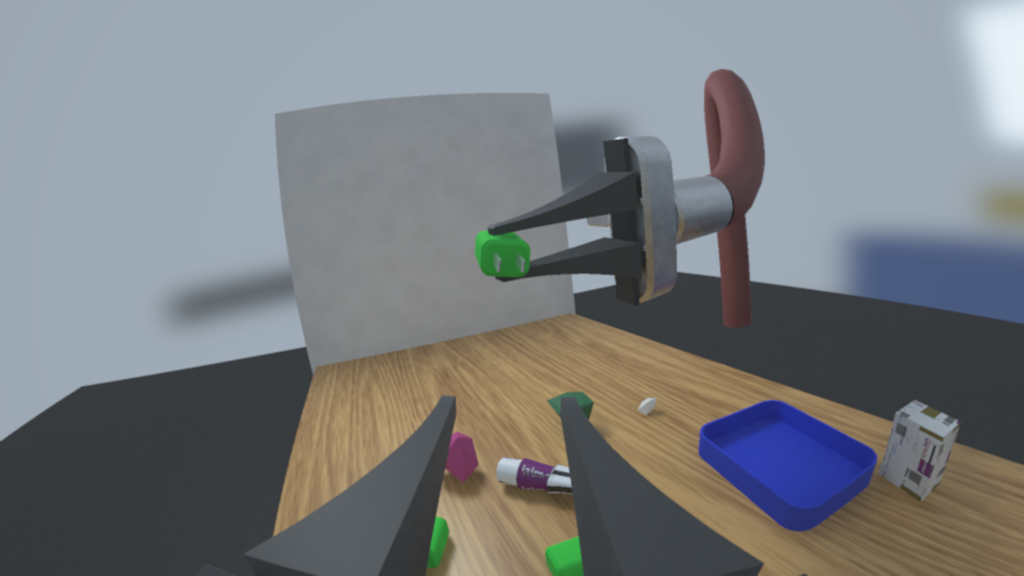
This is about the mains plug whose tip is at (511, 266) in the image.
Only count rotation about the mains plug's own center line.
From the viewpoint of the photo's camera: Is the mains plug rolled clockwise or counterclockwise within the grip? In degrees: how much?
12° clockwise

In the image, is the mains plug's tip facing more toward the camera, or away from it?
toward

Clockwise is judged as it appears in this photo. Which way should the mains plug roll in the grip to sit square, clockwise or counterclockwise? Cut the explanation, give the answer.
counterclockwise
